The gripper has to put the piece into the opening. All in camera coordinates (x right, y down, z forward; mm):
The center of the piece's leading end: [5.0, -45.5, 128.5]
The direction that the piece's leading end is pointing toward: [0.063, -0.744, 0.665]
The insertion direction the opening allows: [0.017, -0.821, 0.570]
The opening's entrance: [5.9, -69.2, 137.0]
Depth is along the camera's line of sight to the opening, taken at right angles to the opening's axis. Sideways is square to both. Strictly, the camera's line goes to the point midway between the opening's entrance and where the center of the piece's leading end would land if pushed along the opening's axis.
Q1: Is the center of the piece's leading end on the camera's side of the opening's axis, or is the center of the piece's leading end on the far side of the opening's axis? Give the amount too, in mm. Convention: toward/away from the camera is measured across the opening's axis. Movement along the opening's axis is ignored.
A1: far side, 7 mm

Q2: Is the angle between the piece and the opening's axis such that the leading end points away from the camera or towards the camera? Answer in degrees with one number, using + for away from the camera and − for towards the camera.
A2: 7

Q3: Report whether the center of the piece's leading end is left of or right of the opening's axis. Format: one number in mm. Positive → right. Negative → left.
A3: -1

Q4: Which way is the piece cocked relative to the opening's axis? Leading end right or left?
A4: right
